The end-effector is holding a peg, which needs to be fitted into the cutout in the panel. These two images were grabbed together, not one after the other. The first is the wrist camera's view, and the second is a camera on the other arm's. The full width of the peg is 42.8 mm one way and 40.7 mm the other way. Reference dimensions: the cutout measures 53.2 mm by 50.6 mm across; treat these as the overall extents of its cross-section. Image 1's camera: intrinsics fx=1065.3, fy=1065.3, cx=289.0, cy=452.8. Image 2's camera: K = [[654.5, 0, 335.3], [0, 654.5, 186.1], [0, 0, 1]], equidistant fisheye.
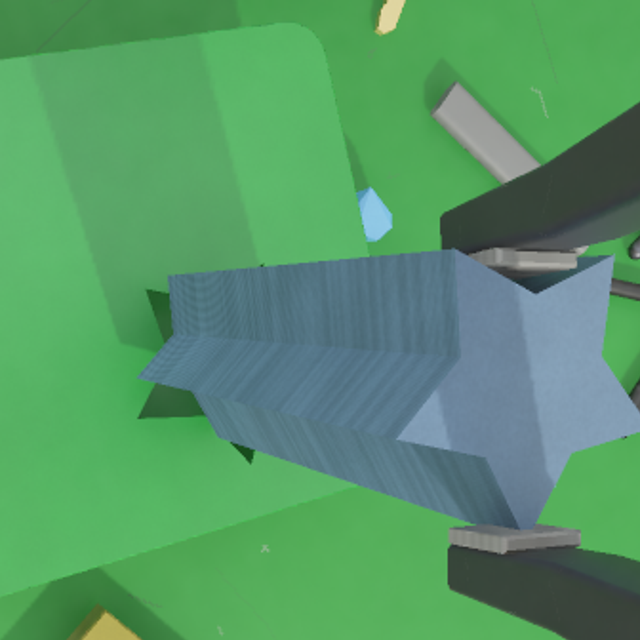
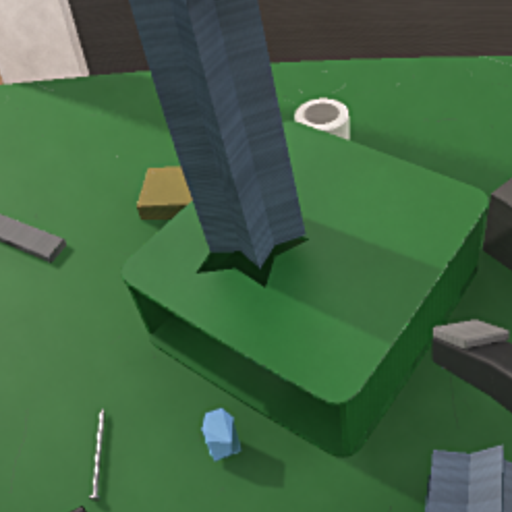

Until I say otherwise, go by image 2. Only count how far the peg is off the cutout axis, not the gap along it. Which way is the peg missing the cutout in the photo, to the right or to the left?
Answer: It's missing it to the right.
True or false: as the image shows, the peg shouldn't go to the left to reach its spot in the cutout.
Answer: False
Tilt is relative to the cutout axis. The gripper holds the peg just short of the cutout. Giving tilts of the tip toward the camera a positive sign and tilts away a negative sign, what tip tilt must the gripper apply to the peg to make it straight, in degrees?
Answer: -4°
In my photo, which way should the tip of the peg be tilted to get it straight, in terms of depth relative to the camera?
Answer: Away from the camera
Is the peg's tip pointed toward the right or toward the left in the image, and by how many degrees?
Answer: Toward the right, 3°
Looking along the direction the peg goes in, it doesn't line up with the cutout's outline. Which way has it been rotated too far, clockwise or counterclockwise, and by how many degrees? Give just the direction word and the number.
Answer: clockwise 13
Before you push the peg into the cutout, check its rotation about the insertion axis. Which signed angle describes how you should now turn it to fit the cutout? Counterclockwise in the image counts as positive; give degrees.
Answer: +13°
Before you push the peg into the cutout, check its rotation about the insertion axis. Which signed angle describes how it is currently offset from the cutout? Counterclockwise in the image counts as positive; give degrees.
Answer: -13°
